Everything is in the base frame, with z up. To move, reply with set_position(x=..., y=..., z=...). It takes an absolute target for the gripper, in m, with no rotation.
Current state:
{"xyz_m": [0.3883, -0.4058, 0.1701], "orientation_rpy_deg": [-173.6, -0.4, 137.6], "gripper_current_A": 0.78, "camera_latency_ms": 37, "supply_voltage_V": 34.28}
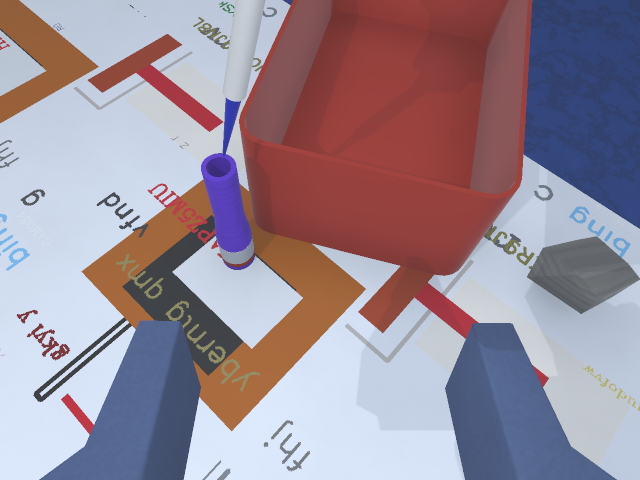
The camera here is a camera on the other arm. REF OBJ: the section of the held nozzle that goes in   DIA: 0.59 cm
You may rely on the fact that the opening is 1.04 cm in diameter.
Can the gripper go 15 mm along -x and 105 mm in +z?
set_position(x=0.3733, y=-0.4058, z=0.2751)
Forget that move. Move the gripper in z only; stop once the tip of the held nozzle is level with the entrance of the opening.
set_position(x=0.3883, y=-0.4058, z=0.1645)
